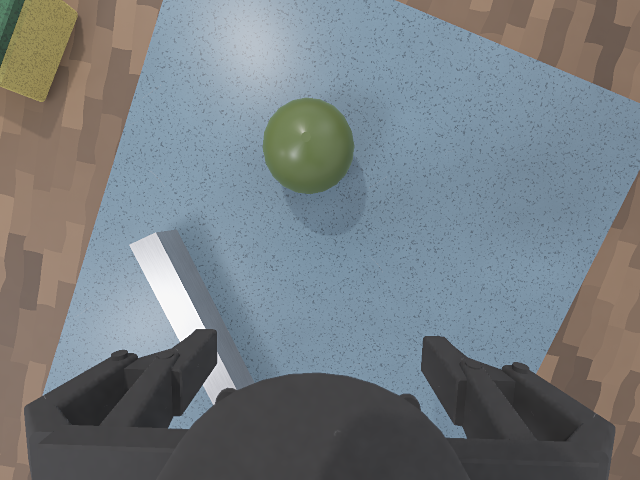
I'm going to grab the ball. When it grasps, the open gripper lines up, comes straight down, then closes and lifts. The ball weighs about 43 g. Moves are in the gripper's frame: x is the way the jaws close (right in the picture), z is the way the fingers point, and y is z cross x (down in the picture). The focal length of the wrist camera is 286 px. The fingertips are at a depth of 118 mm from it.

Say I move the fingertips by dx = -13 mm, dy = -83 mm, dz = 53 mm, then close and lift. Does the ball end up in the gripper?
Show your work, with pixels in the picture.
Open fingertips: [227, 161] and [376, 165]
Their height above the table: 29 mm
Way in: clear.
The fingers overlap it by 22 mm from their tips.
Width at the pads: 50 mm
Once gripped, the pads press on it about 15° from head-on.
Weight: about 43 g
Center of mass: [308, 148], 9 mm horizontally from the middle of where it's gripped
The pads can hold that.
Answer: Yes.

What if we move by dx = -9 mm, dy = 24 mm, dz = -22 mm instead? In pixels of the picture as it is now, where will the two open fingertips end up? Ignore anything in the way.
[169, 443] and [413, 451]

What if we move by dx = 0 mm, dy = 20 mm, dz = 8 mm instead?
[224, 381] and [411, 387]

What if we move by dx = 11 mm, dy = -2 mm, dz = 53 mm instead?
[268, 302] and [408, 306]

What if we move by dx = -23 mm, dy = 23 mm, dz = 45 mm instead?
[206, 346] and [351, 350]
